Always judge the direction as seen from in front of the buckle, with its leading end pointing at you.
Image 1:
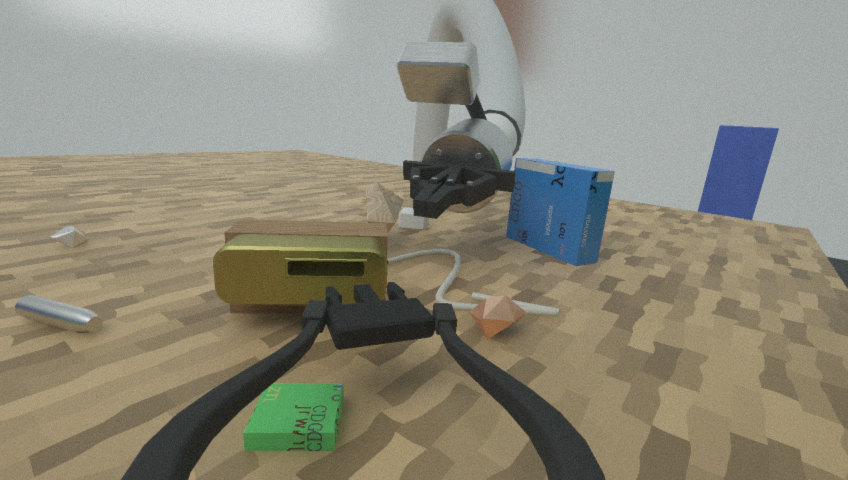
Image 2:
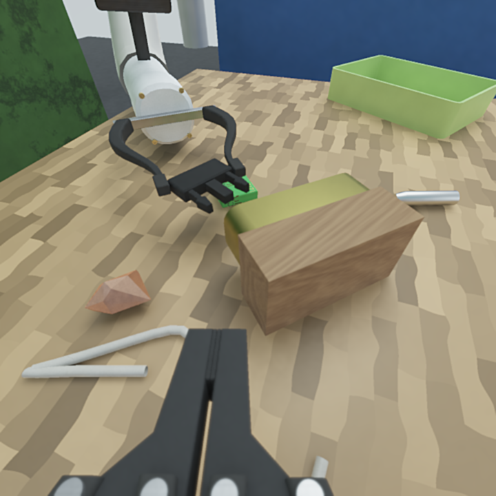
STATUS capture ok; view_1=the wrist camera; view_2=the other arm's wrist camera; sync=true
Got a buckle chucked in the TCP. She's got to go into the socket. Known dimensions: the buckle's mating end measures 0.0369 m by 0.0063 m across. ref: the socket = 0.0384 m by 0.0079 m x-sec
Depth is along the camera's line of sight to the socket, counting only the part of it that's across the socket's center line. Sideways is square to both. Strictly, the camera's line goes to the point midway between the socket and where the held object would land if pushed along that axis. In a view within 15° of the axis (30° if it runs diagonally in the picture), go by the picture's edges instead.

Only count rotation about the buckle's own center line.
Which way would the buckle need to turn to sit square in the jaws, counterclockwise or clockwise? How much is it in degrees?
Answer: clockwise, 2°
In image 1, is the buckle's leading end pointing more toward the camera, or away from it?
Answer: away
